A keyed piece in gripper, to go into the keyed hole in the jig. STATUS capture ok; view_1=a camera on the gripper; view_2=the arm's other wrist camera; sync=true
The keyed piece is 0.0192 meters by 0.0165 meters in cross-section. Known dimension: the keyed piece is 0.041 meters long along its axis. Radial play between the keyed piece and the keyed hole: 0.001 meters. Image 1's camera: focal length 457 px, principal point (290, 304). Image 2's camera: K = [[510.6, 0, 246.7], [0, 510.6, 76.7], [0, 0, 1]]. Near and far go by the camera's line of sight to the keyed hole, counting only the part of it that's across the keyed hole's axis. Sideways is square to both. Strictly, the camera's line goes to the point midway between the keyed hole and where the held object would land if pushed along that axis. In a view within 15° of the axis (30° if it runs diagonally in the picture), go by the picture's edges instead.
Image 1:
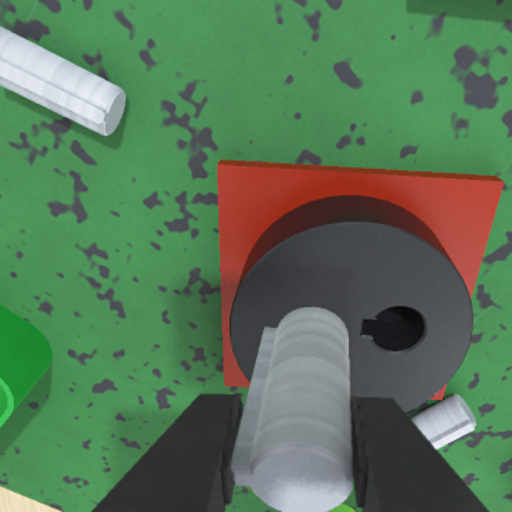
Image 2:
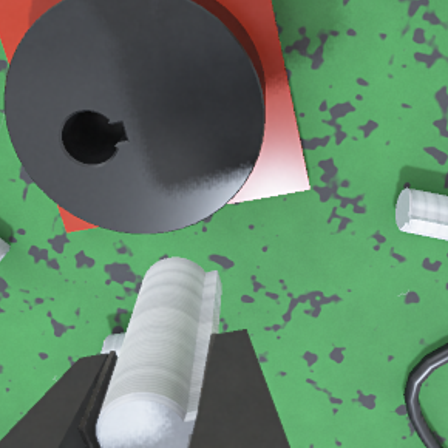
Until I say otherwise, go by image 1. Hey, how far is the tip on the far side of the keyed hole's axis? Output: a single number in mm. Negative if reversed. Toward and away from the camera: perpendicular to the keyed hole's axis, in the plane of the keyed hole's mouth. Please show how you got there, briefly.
Image 1: tip at (312, 335), keyed hole at (397, 330)
Image 2: tip at (176, 285), keyed hole at (88, 139)
Let g be the gap along the axis, d the offset away from image 1's camera, and s the offset to the right in image 1
s ≈ -23.3 mm
In image 1 it looks -3.8 mm out along the axis: 0.57 g + 0.82 d + 0.1 s = -3.8
In image 2 it looks 12.7 mm out along the axis: 0.48 g - 0.28 d + 0.83 s = 12.7
Solving: g = 46.7 mm, d = -34.3 mm
Answer: -34.3
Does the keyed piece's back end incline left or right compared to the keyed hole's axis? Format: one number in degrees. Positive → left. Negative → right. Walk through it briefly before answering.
Tip at (312, 335)
30 mm back along its center line: (303, 433)
If it were straight, that would be at (311, 432)
The difference has a component of 8.0 px left
At about 5.7 px/mm, that's 8.0 / 5.7 = 1.4 mm
Its back end leans asin(1.4 / 30) = 3° that way, so its tip points right
Answer: +3
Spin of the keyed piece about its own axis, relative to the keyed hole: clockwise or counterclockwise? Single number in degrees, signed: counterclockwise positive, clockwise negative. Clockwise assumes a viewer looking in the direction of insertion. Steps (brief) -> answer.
Across its tip, its midline runs from (274, 333) to (350, 337)
Matched to the keyed hole, that would run from (274, 332) to (350, 339)
So it's rolled about 2° counterclockwise
Answer: +2
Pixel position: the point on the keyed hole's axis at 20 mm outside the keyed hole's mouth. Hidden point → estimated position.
(407, 366)
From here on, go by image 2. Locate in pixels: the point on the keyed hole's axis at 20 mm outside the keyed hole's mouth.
(65, 165)
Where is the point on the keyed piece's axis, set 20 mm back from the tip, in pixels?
(163, 346)
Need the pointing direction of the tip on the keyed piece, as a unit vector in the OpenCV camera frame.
[0.00, -0.23, 0.97]
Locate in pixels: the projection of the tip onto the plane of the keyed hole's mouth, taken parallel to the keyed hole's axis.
(201, 195)
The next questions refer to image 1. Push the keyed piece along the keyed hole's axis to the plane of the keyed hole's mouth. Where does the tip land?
(312, 254)
